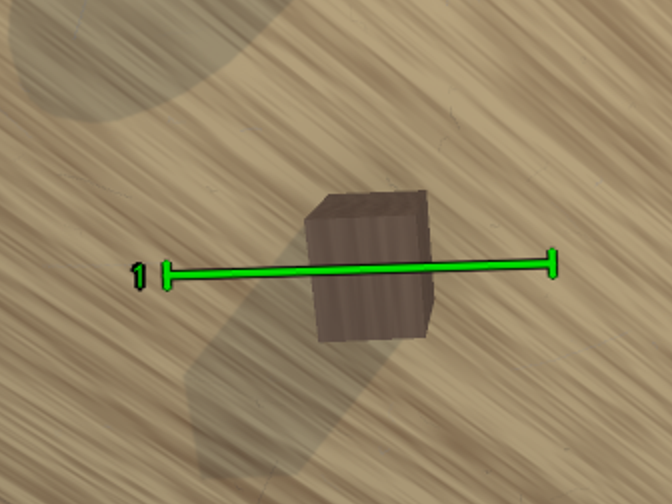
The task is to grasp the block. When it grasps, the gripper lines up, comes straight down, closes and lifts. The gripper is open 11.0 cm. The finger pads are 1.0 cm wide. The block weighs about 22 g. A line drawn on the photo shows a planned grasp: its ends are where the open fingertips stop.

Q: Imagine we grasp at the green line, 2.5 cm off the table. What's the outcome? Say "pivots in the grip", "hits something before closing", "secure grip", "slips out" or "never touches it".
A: secure grip
